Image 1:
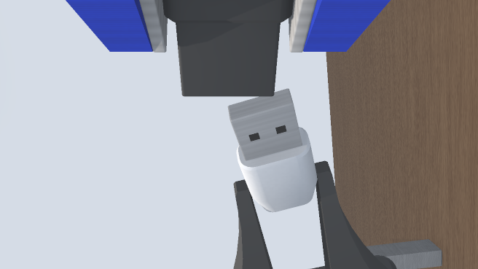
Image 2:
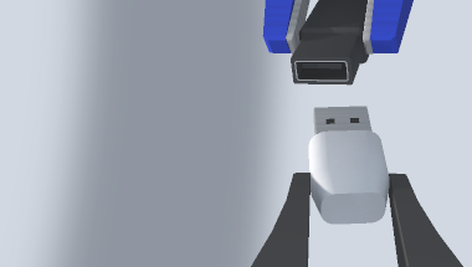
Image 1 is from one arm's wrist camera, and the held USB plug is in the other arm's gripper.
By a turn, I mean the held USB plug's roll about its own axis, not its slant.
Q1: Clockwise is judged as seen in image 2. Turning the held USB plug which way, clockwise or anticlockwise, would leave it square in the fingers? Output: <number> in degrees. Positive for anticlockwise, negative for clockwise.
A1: -0.4
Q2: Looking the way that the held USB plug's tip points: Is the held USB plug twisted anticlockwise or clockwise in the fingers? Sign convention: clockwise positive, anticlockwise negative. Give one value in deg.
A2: -0.4
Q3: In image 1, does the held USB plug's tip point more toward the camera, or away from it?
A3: toward
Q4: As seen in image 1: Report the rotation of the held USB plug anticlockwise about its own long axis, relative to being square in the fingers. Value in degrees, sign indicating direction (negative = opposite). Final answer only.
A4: -0.4
